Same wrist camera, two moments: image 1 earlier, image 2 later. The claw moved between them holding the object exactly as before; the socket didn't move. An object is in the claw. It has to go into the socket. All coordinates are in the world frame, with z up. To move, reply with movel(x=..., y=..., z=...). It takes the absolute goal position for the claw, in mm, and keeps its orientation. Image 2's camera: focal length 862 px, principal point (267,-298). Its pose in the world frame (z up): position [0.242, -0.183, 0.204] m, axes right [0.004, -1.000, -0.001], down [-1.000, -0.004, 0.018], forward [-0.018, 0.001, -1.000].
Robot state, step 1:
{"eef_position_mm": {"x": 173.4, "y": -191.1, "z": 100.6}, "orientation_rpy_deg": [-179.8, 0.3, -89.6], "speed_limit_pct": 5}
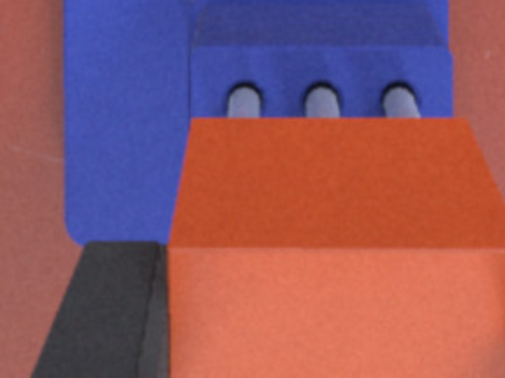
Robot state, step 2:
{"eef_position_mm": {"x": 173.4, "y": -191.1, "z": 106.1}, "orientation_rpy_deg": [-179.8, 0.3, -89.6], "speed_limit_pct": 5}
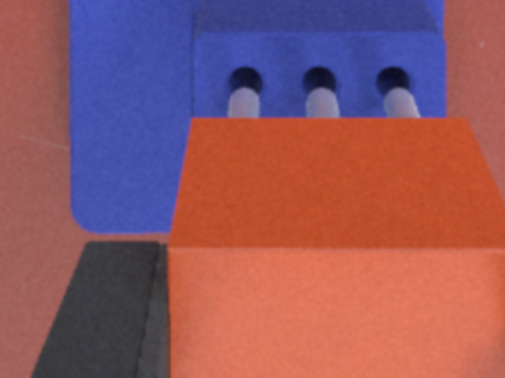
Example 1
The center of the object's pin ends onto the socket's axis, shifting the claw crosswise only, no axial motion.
movel(x=173.5, y=-191.1, z=106.1)

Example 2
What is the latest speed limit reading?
5%

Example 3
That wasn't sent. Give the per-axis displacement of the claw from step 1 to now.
{"x": 0.0, "y": 0.0, "z": 5.5}
